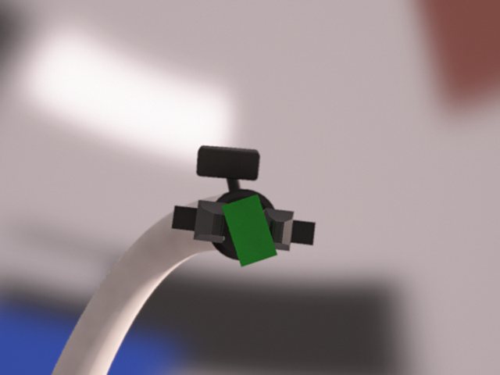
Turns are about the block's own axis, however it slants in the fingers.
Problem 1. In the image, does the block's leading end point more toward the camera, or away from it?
toward
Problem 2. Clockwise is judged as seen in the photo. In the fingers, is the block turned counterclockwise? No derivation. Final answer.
yes
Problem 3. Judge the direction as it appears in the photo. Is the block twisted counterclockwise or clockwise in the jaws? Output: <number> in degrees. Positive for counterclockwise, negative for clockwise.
25
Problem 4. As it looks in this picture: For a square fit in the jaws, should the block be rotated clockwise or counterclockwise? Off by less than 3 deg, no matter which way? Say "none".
clockwise
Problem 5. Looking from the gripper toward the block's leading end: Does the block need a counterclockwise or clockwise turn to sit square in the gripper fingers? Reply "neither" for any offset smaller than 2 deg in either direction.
counterclockwise
